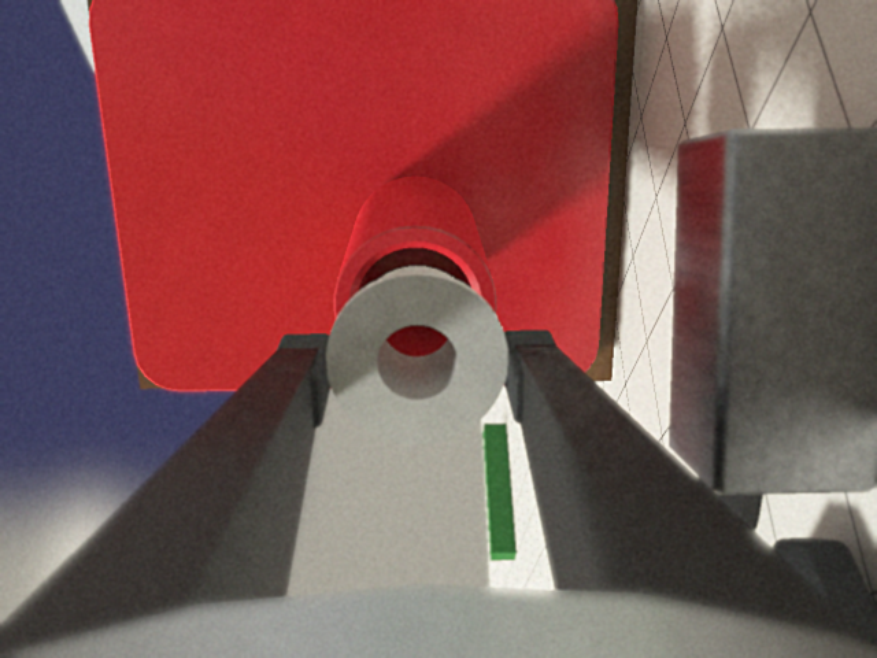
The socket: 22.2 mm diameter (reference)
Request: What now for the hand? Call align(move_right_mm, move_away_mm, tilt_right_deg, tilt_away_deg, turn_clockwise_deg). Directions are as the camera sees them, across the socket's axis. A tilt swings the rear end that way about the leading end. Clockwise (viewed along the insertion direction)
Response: align(-0.2, -0.3, 0, 0, 0)
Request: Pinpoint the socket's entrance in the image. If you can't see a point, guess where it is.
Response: (415,306)
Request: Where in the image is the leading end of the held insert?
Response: (416,323)
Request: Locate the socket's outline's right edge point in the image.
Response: (474,306)
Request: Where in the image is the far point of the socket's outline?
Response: (415,361)
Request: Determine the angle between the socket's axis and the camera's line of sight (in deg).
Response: 18 degrees
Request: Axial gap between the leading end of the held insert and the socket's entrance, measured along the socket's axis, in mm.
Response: 8.9 mm
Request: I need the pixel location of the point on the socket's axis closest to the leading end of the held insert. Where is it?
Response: (415,322)
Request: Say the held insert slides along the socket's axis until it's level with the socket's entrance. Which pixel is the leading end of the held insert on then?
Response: (416,308)
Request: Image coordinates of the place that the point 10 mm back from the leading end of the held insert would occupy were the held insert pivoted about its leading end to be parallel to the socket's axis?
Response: (416,343)
